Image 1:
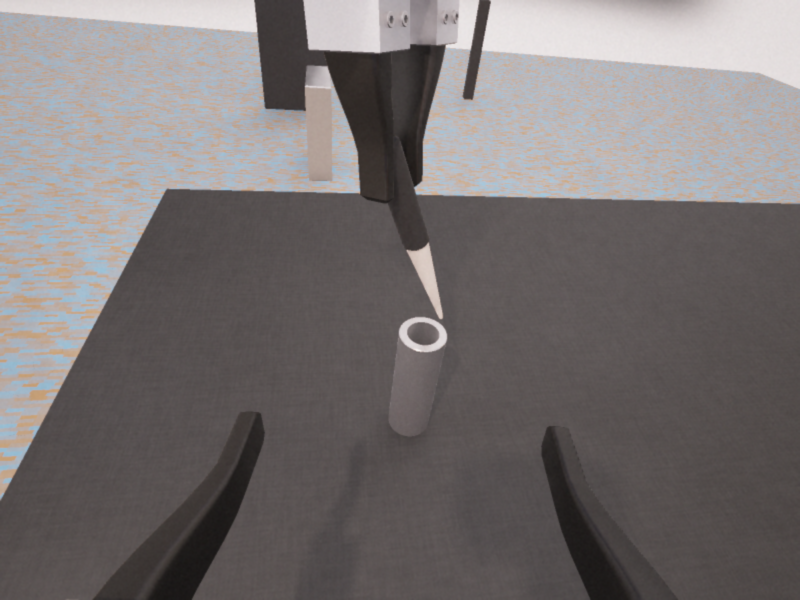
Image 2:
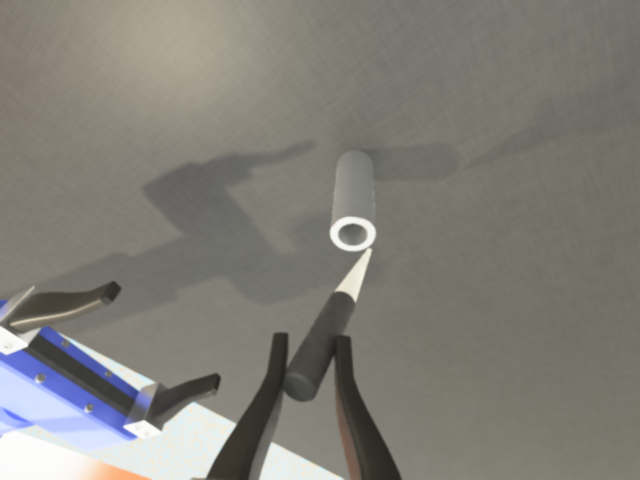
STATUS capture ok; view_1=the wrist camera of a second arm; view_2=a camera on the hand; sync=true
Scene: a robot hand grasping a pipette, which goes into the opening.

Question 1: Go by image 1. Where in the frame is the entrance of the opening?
(423, 333)
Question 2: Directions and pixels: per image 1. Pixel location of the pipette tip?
(441, 317)
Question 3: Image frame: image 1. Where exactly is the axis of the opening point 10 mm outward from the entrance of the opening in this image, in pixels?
(425, 319)
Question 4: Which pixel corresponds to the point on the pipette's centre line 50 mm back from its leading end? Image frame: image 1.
(418, 247)
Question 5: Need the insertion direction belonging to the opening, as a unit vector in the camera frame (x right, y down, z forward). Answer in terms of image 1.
[-0.10, 0.75, 0.65]
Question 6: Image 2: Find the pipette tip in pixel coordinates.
(369, 249)
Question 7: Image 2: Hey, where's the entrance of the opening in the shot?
(352, 235)
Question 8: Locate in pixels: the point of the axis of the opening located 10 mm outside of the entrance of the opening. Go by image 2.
(352, 246)
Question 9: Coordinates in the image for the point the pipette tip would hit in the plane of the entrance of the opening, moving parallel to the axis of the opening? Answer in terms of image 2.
(369, 242)
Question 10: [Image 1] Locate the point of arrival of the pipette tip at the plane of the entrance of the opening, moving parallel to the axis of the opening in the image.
(439, 326)
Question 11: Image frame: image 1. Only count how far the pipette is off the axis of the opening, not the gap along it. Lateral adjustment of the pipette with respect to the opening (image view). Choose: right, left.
Left
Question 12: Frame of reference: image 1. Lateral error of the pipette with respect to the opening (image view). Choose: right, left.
Right
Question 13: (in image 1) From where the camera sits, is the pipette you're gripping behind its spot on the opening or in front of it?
Behind
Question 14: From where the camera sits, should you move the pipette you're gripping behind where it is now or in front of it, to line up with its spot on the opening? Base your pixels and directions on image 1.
In front
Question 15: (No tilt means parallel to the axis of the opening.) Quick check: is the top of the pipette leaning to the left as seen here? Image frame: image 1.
Yes.
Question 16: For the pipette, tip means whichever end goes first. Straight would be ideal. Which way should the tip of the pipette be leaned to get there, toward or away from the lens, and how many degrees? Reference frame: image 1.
Toward the lens, 9.9°
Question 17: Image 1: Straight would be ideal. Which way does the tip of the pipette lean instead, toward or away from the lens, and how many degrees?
Away from the lens, 9.9°
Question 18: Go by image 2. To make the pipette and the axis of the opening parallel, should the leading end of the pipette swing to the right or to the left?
left
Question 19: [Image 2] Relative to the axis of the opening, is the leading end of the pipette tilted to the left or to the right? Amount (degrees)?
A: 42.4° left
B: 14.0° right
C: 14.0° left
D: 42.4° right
B
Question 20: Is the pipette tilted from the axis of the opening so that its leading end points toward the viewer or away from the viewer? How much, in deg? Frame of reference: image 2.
away, 16.9°
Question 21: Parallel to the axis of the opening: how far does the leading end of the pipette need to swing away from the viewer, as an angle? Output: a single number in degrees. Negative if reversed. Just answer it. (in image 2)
-16.9
